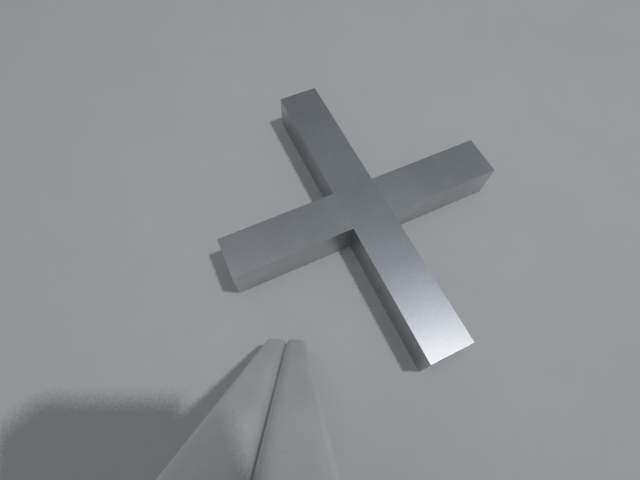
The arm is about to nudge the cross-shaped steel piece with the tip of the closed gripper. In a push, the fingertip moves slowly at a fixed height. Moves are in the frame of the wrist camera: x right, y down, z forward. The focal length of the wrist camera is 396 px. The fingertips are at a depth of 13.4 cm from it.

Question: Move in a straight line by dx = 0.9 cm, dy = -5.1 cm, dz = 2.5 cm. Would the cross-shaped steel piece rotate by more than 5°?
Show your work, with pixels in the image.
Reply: The push goes from [286, 347] to [312, 203].
In the image, it goes mostly up.
The center of mass is at [360, 213].
The push's line passes left of the center of mass.
Pushing up, left of the center of mass, turns it clockwise.
Answer: Yes

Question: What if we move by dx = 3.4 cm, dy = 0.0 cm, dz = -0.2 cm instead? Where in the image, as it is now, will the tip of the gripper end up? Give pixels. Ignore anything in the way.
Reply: [386, 349]

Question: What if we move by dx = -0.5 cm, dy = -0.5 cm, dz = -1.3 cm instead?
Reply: [264, 343]
